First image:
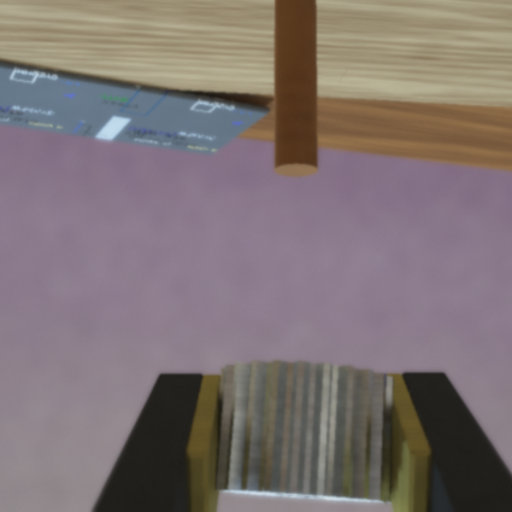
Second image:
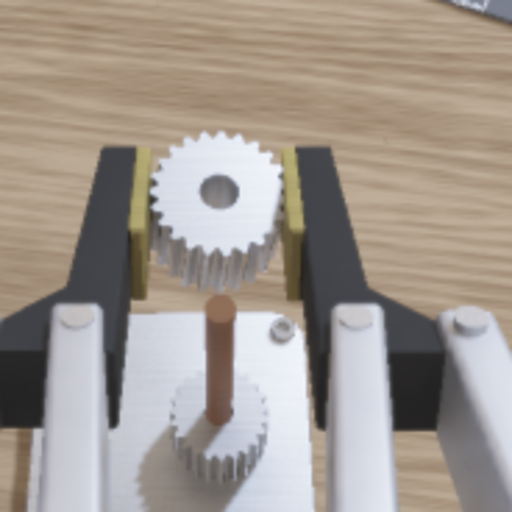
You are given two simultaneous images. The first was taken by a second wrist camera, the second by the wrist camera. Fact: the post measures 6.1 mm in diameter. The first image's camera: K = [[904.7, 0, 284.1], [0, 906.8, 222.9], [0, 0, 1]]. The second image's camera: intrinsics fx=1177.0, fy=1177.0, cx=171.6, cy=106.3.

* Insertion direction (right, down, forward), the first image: [0.00, -0.97, 0.23]
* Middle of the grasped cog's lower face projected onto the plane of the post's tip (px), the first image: (306, 172)
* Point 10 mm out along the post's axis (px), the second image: (220, 284)
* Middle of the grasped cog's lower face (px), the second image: (213, 232)
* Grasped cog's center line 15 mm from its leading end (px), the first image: (300, 494)
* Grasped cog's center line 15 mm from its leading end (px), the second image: (219, 192)
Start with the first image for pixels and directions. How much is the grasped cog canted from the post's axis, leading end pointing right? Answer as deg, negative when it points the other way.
4
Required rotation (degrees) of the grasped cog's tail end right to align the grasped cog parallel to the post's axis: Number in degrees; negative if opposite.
4
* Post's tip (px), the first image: (296, 170)
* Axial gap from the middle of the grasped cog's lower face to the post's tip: 28 mm
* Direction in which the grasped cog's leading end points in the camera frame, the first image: [0.07, -0.95, 0.31]
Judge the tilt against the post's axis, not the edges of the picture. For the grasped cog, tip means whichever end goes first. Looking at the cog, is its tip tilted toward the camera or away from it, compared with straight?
away
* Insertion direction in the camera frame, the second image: [0.03, 0.59, 0.81]
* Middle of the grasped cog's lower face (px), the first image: (307, 375)
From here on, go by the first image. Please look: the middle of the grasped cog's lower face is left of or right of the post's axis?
Right
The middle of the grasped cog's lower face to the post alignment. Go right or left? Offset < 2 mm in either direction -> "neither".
neither
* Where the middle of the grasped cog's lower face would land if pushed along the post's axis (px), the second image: (213, 305)
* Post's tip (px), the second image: (220, 308)
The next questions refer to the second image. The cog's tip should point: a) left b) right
b
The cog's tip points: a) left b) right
a
